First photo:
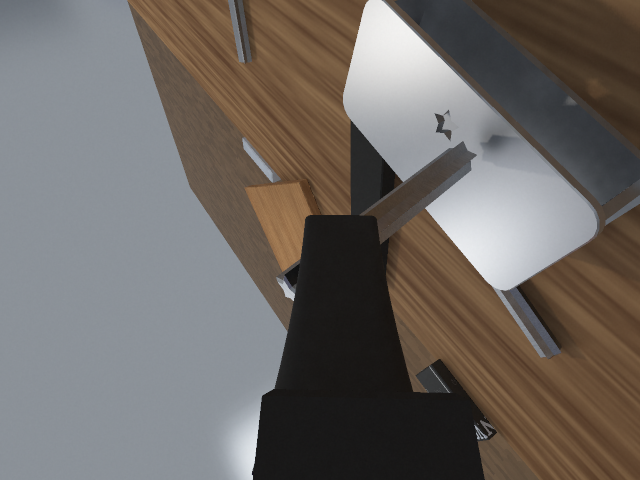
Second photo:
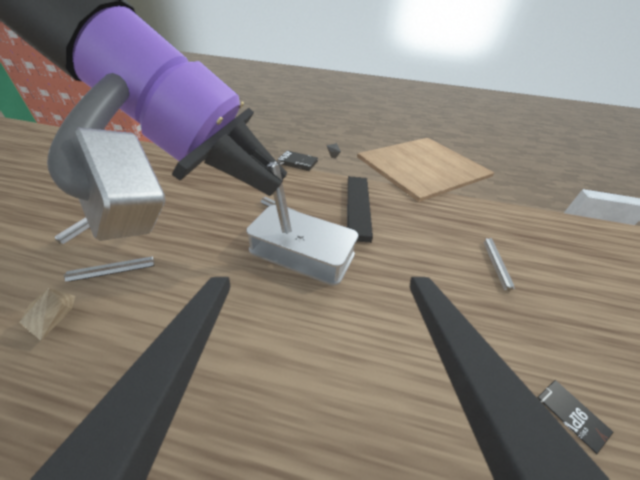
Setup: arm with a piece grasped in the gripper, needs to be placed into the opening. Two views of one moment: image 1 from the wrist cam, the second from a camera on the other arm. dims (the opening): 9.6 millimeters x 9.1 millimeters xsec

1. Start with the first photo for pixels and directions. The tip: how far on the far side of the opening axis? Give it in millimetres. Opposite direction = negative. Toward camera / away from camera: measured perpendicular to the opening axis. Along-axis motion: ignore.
-6.1

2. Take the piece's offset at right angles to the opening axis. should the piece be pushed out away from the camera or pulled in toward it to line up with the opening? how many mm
pushed out away from the camera, 6.1 mm

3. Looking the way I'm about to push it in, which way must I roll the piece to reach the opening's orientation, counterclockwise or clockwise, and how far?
Clockwise, 13°.

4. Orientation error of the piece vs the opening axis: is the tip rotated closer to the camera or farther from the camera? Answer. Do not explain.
Farther

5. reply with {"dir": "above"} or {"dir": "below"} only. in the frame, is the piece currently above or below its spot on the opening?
{"dir": "below"}

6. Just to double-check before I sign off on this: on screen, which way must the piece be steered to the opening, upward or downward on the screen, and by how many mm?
Upward, 10.0 mm

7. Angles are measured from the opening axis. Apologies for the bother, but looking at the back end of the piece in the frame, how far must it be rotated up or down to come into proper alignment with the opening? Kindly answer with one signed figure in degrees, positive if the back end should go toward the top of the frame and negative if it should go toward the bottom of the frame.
+7°

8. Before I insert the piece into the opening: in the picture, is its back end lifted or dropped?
Dropped
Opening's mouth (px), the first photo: [445, 124]
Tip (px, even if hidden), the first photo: [464, 155]
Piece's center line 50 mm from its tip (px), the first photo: [334, 255]
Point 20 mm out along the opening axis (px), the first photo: [393, 150]
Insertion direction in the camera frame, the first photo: [0.82, -0.45, 0.35]
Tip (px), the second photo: [287, 231]
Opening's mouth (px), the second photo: [299, 238]
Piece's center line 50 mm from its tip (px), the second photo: [276, 180]
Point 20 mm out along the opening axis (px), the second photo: [300, 220]
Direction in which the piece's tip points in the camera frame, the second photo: [0.09, 0.75, 0.66]
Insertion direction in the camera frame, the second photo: [-0.06, 0.74, 0.67]
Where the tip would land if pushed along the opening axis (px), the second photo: [287, 235]
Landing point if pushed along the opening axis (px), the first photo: [474, 149]
